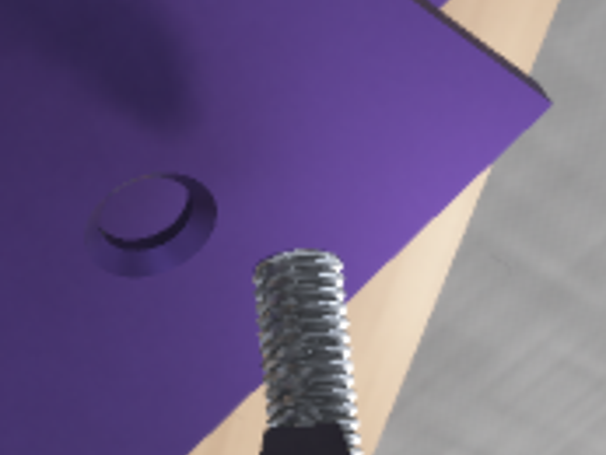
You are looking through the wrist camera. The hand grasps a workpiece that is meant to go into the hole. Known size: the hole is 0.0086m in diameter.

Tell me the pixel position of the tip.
(296, 264)
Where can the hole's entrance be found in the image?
(151, 227)
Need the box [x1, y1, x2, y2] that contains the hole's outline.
[104, 189, 197, 262]
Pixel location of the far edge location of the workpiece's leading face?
(306, 278)
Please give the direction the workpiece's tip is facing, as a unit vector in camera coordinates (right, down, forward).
[-0.09, -0.97, 0.22]
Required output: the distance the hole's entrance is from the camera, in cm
13.0 cm
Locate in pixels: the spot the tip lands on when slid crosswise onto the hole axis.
(178, 293)
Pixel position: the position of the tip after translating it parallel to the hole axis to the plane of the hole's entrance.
(265, 200)
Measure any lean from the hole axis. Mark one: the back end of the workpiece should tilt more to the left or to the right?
right
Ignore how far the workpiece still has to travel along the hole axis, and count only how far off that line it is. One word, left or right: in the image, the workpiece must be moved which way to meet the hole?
left
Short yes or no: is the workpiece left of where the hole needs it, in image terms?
No
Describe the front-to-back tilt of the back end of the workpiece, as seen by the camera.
Leaning away from the camera
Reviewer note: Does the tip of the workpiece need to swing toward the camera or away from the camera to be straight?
The tip needs to swing 20° away from the camera.
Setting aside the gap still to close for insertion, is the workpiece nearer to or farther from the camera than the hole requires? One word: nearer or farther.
farther
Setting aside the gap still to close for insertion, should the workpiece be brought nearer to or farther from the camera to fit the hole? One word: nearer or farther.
nearer
